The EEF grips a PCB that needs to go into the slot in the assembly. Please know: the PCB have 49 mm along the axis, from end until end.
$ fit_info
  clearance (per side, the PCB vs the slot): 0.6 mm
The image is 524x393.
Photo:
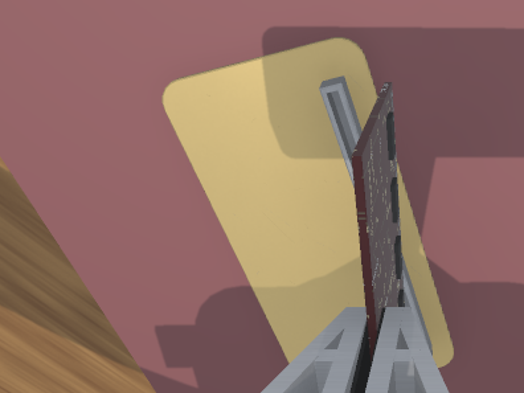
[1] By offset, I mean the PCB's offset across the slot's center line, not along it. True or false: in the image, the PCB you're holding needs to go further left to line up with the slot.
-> True
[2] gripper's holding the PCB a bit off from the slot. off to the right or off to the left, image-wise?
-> to the right
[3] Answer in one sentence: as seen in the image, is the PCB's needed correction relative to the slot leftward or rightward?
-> Its needed correction is leftward.
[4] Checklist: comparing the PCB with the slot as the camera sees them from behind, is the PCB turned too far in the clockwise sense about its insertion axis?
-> Yes
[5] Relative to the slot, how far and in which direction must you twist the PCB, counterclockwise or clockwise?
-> Twist it 13.0° counterclockwise.
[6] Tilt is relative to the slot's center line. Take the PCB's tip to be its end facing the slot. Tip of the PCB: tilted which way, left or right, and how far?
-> 3.9° to the right
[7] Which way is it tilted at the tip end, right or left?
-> right
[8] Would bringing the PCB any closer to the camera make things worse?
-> Yes
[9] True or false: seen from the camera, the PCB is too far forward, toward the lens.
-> True
